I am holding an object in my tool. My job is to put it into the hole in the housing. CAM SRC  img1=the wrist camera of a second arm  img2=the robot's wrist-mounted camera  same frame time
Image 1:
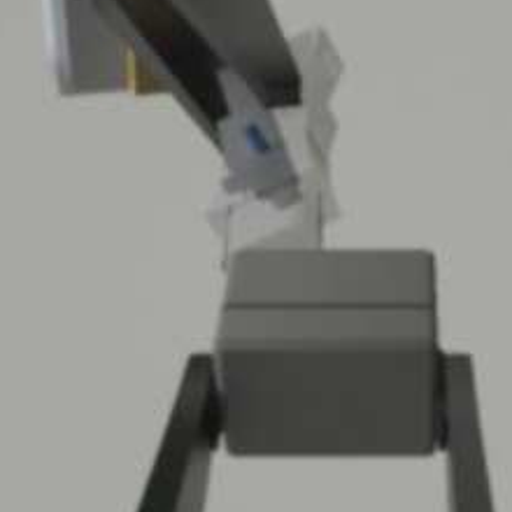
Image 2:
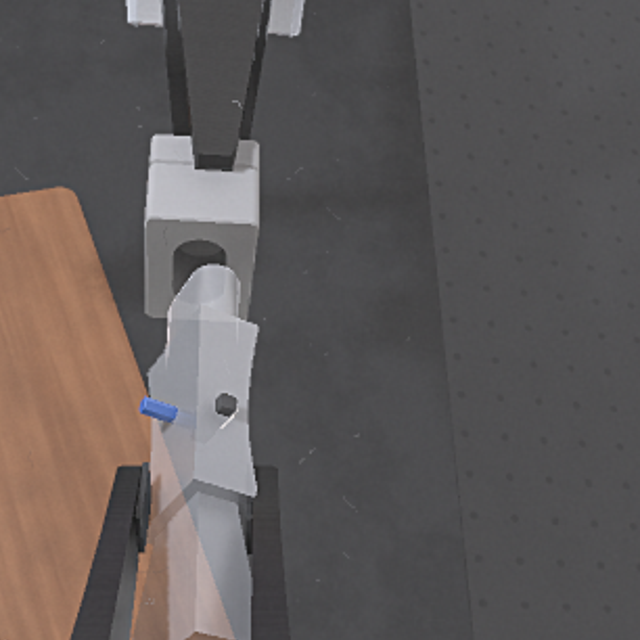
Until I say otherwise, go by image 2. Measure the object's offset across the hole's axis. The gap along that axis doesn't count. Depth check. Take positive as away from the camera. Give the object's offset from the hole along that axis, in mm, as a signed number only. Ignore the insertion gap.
-11.5
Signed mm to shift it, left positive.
1.0 mm
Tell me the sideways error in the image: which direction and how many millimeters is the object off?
Right, 1.0 mm
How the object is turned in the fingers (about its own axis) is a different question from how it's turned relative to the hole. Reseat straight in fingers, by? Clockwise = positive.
-30°
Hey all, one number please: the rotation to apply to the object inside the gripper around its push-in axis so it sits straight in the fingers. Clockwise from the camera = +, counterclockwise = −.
-30°
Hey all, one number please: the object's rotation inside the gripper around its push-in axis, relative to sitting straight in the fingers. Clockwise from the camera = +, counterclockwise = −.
30°
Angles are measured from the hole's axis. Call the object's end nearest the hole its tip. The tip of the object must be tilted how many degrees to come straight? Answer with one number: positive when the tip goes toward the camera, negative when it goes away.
+3°
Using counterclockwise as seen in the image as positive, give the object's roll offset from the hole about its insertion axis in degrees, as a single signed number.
-25
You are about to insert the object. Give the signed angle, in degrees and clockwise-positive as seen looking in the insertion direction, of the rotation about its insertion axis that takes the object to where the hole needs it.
-25°
